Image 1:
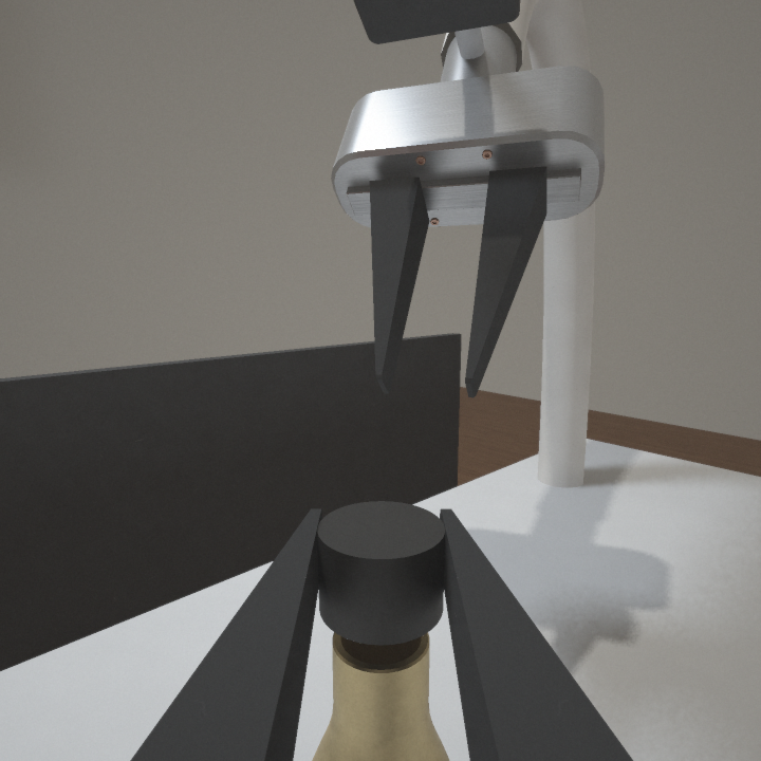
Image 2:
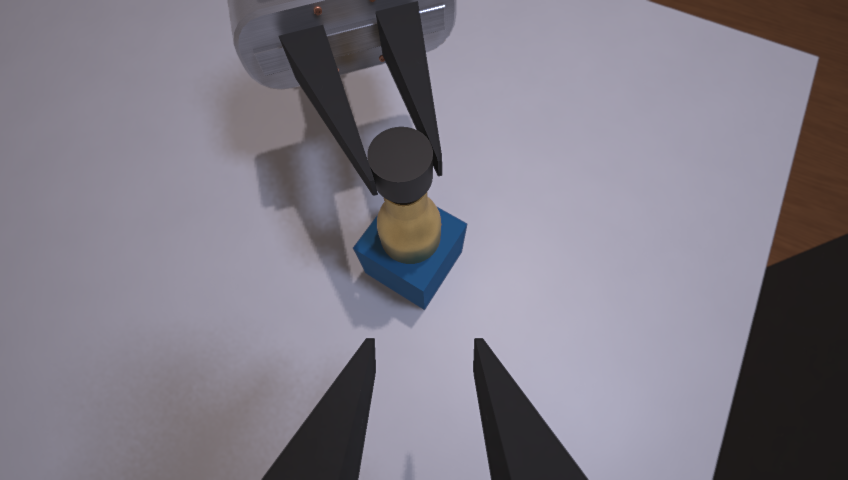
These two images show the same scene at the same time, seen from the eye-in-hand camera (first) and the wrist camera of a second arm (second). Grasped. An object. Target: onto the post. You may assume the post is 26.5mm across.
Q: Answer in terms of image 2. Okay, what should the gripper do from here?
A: It's lined up and straight, so guide it straight on.
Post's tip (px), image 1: [381, 636]
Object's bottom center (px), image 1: [381, 604]
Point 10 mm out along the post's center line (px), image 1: [381, 603]
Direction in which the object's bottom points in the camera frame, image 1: [0.00, 0.98, 0.18]
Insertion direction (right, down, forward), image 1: [0.00, 0.98, 0.18]
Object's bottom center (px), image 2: [403, 176]
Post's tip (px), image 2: [404, 185]
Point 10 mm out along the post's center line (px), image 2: [403, 176]
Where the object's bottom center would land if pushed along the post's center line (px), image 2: [404, 185]
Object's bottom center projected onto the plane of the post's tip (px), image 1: [381, 636]
